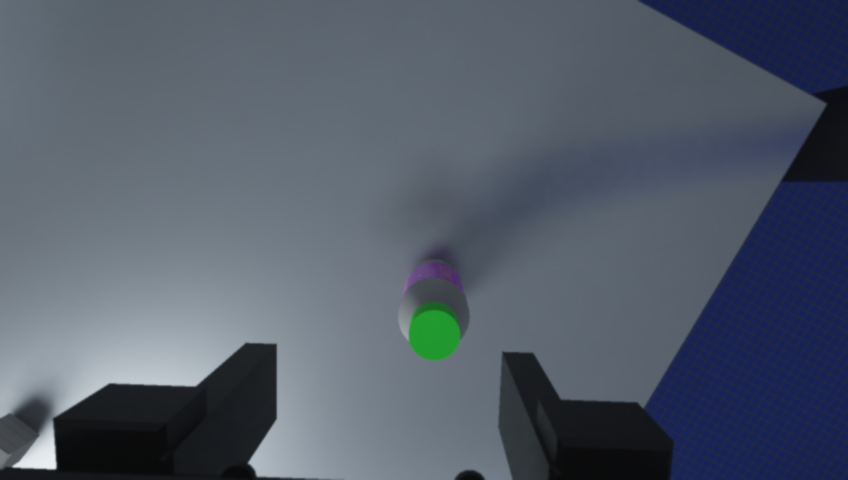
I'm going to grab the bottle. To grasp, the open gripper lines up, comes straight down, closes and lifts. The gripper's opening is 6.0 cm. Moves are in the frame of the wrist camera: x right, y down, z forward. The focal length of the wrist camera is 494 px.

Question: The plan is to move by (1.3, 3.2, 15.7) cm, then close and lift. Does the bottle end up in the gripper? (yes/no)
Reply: no

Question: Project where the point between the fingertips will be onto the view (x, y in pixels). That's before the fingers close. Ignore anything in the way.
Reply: (430, 361)

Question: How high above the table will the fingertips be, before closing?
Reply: 10.2 cm

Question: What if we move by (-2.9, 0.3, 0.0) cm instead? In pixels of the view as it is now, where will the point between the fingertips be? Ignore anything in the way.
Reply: (282, 396)

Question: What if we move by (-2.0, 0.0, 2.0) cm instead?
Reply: (328, 365)

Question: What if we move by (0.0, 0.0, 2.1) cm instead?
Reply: (393, 365)

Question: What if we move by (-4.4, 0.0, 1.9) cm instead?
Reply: (249, 366)

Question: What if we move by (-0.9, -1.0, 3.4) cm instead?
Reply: (370, 325)

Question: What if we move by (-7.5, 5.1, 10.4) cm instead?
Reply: (247, 426)

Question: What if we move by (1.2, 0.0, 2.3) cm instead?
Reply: (431, 362)

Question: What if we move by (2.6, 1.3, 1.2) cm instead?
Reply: (480, 415)
